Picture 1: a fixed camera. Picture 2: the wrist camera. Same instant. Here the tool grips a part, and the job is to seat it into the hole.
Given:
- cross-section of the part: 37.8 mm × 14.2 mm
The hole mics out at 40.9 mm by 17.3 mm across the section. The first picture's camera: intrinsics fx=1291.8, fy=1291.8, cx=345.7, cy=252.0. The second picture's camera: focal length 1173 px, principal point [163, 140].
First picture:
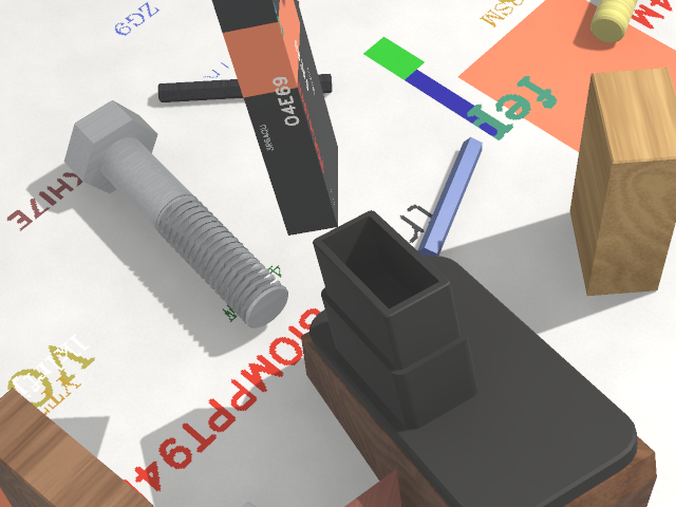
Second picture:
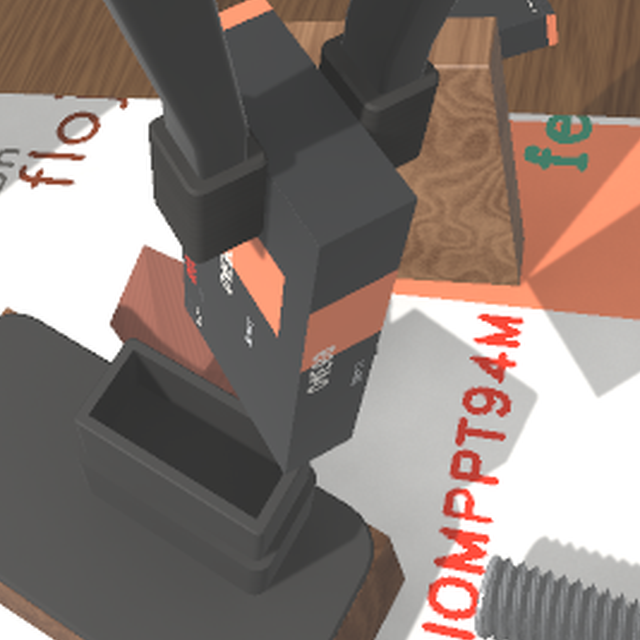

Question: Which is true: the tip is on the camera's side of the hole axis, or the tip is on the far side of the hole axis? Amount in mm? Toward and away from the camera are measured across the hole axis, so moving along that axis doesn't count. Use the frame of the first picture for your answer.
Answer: Far side, 6.7 mm

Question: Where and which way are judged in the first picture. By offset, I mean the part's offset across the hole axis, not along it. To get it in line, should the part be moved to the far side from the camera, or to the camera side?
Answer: To the camera side, 6.7 mm.

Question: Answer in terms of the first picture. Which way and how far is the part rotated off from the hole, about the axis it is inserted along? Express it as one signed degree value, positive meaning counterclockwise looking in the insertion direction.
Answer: -29°

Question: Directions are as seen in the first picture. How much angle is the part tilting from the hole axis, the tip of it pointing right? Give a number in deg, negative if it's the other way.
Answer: 1
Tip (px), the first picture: [314, 189]
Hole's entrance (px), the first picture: [378, 260]
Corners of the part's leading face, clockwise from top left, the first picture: [291, 155], [337, 146], [337, 227], [288, 235]
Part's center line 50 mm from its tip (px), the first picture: [270, 43]
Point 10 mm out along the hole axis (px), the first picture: [372, 234]
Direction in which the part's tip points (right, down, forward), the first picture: [0.21, 0.74, 0.64]
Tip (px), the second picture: [265, 370]
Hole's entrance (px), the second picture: [192, 430]
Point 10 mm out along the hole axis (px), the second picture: [191, 414]
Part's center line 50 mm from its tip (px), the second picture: [276, 243]
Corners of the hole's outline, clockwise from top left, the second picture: [133, 349], [299, 447], [256, 519], [88, 415]
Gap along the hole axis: 26.2 mm
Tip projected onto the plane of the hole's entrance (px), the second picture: [262, 418]
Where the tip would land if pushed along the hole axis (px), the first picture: [332, 257]
